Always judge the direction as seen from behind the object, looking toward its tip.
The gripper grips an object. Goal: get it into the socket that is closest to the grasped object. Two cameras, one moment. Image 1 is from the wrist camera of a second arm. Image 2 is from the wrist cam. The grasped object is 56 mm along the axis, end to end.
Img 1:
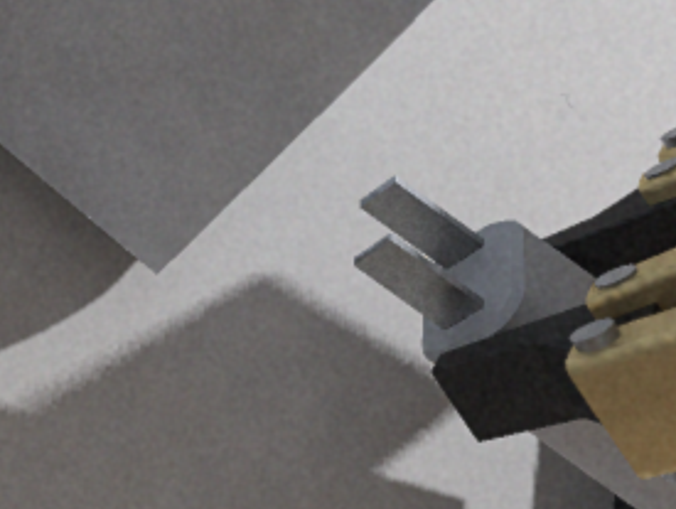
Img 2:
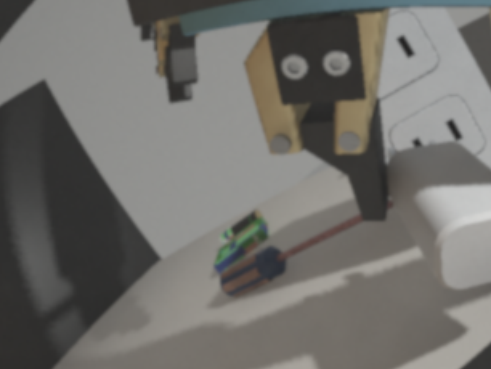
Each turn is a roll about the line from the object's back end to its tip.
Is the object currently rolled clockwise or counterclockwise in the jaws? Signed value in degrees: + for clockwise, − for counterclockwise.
-2
